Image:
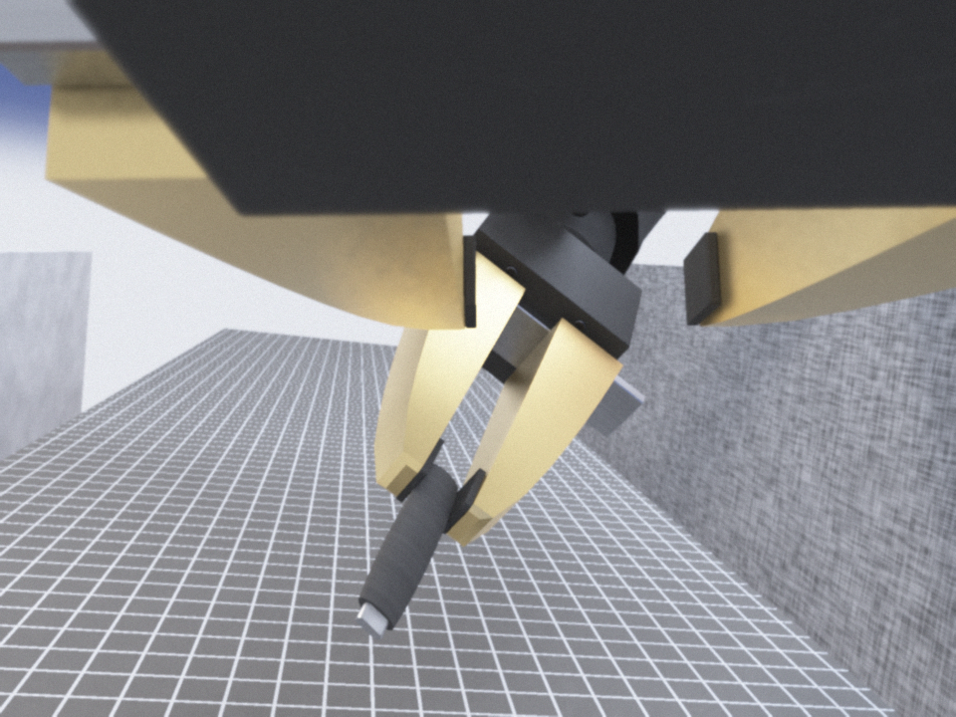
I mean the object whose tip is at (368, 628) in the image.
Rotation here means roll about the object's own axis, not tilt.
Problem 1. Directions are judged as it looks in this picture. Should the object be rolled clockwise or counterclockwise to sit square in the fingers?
Counterclockwise
